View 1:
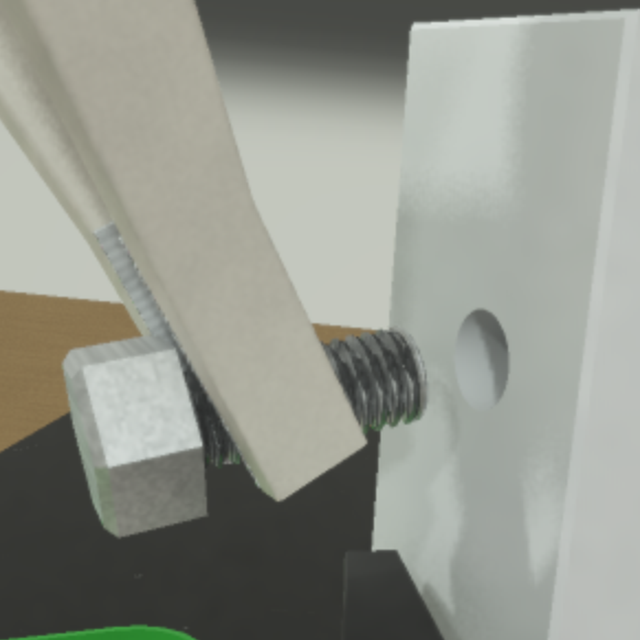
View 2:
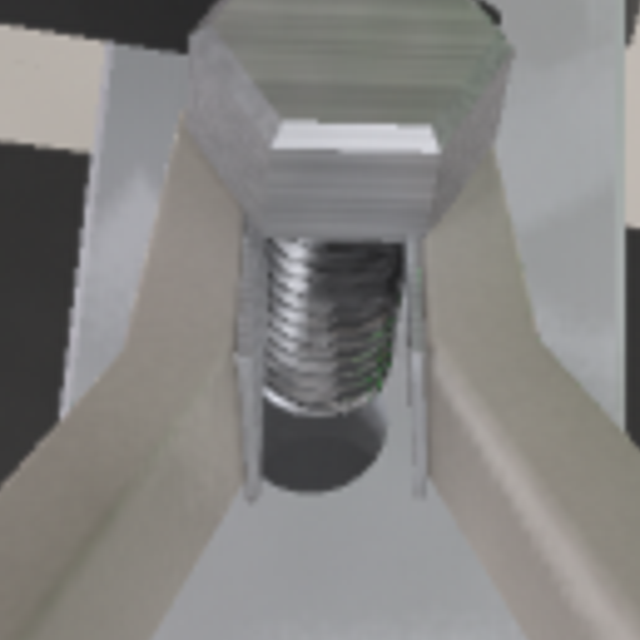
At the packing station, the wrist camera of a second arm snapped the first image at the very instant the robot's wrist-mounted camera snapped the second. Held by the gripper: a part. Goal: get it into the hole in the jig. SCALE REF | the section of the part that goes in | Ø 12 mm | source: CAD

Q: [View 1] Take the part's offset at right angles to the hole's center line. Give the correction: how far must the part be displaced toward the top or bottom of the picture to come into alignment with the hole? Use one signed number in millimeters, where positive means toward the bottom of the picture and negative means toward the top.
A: -1 mm
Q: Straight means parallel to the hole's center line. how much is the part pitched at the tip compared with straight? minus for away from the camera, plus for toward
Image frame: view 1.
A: +8°
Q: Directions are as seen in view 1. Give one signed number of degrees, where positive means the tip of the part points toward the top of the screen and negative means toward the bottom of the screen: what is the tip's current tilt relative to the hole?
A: 9
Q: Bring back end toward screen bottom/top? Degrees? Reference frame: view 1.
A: Toward screen top, 9°
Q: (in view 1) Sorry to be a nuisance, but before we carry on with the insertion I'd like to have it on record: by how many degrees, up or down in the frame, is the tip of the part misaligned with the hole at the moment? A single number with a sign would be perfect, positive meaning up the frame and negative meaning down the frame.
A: +9°
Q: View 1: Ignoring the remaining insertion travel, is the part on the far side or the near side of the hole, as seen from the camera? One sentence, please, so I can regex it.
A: It is on the far side.
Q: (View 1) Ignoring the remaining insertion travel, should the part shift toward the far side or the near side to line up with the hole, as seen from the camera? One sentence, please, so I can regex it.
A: It should shift toward the near side.
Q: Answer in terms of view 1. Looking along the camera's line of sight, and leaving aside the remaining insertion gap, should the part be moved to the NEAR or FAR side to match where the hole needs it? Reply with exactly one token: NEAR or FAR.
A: NEAR
